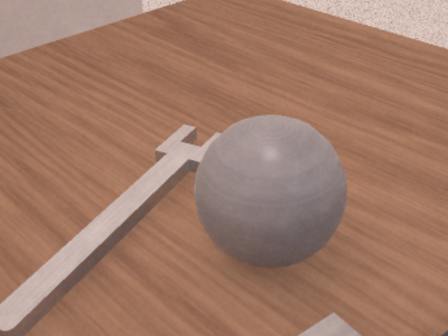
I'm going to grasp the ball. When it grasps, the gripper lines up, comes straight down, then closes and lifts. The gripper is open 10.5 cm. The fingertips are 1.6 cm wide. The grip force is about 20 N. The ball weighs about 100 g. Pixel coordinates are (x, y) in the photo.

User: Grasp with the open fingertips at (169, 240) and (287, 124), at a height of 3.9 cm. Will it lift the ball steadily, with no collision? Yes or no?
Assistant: Yes
